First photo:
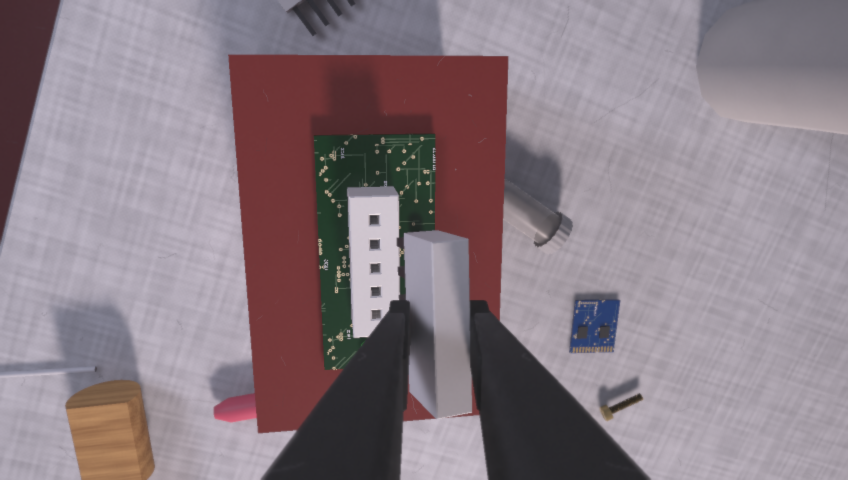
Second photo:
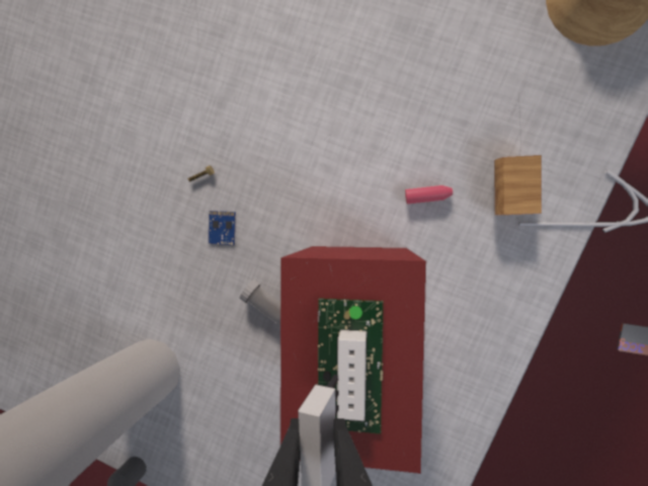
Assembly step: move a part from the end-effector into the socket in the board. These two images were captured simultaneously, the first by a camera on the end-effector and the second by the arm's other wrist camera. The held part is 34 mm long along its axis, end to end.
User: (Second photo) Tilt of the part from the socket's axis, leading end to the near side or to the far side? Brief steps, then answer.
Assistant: Leading end at [337, 406]
30 mm back along its center line: [314, 451]
If it were straight, that would be at [329, 446]
The difference has a component of 10.3 px to the far side
At about 2.31 px/mm, that's 10.3 / 2.31 = 4.5 mm
Its rear end leans asin(4.5 / 30) = 9° that way, so its leading end points to the near side
So: near side

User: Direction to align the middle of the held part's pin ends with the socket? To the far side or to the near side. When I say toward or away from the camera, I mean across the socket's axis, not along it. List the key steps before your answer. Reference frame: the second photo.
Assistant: The second photo: leading end at [337, 406], socket at [351, 380]
The first photo: leading end at [402, 298], socket at [375, 268]
Let g be the gap along the axis, d the offset away from the second photo's camera, and s the offset to the right in the second photo
s ≈ -5.2 mm
In the second photo it looks 13.3 mm out along the axis: 0.43 g + 0.9 d + 0.03 s = 13.3
In the first photo it looks 10.0 mm out along the axis: 0.31 g - 0.89 d - 0.34 s = 10.0
Solving: g = 29.3 mm, d = 1.0 mm
So: near side

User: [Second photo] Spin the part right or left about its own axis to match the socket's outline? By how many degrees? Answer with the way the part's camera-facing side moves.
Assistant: 0 degrees

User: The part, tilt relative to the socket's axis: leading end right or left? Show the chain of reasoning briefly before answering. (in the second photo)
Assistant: Leading end at [337, 406]
30 mm back along its center line: [314, 451]
If it were straight, that would be at [329, 446]
The difference has a component of 14.5 px left
At about 2.45 px/mm, that's 14.5 / 2.45 = 5.9 mm
Its rear end leans asin(5.9 / 30) = 11° that way, so its leading end points right
So: right

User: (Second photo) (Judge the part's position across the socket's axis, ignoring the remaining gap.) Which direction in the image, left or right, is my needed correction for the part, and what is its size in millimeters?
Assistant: Right, 5.2 mm
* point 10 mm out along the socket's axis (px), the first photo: [378, 278]
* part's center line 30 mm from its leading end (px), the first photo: [445, 325]
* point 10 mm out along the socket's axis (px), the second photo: [350, 388]
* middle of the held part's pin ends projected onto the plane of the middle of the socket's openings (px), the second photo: [342, 379]
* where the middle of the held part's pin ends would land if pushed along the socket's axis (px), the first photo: [392, 267]

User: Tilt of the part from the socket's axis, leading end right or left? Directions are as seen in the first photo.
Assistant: left

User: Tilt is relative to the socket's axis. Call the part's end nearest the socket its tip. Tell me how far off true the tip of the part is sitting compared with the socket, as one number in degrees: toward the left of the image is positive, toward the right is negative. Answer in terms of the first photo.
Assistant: 14°
